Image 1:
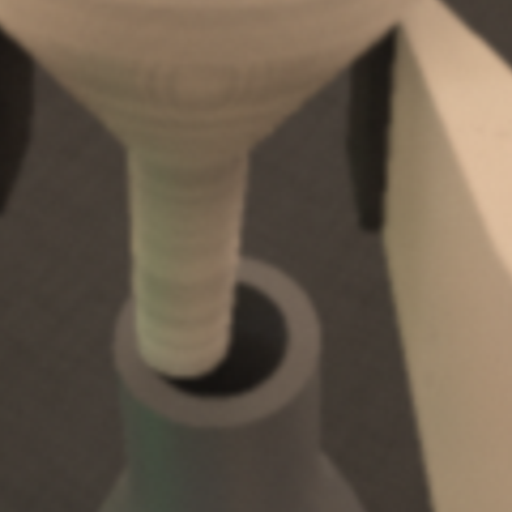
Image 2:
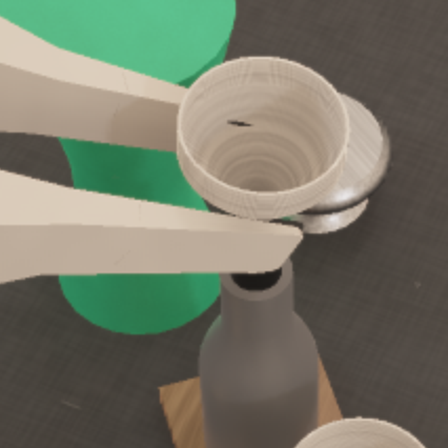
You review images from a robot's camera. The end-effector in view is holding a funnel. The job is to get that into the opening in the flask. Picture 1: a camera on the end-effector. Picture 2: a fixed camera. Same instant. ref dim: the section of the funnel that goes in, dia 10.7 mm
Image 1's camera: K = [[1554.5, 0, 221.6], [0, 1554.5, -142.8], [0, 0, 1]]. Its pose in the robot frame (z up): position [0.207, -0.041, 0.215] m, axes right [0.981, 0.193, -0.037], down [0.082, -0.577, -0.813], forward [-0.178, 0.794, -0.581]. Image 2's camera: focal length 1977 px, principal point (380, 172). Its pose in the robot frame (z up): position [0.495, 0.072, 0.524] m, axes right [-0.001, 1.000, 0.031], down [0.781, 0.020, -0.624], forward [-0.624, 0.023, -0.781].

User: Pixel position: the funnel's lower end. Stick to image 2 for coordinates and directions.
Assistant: (251, 260)

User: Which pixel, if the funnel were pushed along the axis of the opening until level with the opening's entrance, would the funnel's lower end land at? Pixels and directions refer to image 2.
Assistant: (252, 261)

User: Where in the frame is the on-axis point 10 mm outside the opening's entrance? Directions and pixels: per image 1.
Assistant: (212, 268)

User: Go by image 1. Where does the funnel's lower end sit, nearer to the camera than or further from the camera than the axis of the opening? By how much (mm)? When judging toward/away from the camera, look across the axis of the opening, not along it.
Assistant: nearer, 0.3 mm

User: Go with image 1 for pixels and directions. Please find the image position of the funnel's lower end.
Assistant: (182, 339)

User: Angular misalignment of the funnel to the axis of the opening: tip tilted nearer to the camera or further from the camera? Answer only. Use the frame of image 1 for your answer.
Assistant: nearer

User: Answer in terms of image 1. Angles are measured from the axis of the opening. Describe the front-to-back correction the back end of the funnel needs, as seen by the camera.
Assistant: Leaning toward the camera

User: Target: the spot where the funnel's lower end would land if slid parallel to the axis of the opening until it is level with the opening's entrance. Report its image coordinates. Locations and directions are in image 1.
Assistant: (182, 342)

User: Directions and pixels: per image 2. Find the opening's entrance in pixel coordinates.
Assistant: (255, 270)

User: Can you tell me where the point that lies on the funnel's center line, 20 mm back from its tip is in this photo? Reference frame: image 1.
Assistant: (187, 186)

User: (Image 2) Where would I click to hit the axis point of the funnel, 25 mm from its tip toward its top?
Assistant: (256, 208)

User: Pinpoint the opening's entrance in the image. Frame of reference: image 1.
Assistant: (216, 336)

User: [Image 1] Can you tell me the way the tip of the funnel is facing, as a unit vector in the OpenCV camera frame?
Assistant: [-0.03, 0.84, 0.53]

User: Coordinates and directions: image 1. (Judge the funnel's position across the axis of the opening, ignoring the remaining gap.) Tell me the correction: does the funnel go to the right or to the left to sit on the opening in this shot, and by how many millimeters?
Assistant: To the right, 3.3 millimeters

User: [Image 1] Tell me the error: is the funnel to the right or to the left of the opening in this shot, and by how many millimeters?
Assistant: To the left, 3.3 millimeters

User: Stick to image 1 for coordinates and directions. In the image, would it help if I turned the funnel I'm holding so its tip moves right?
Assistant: Yes

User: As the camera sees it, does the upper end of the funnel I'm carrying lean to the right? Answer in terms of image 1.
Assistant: Yes

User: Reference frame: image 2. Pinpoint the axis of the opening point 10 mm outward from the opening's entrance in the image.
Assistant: (255, 248)

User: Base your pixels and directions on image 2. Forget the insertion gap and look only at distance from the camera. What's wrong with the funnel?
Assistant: Too far from the camera.
